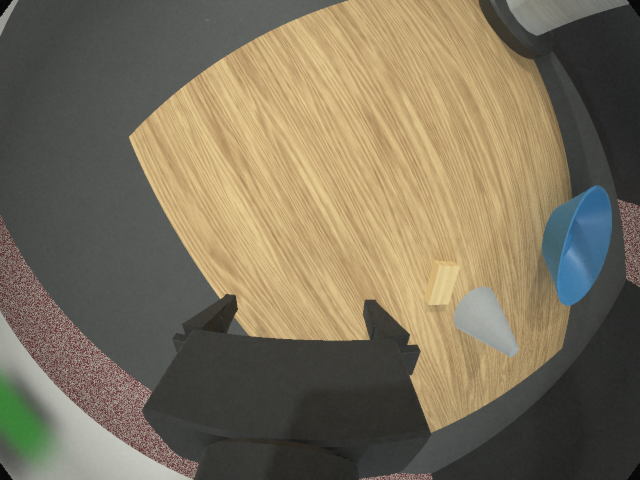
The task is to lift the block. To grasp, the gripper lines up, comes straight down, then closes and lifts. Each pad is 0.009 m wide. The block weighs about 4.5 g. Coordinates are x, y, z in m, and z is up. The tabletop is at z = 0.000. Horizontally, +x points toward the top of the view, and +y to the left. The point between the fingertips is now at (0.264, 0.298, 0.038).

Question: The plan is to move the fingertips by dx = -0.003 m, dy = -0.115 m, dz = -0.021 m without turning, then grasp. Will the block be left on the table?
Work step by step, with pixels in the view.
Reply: Open fingertips: (402, 290) and (486, 286)
Their height above the table: 0.017 m
Way in: clear.
Between the pads: nothing. They close 0.007 m short of it.
Answer: Yes
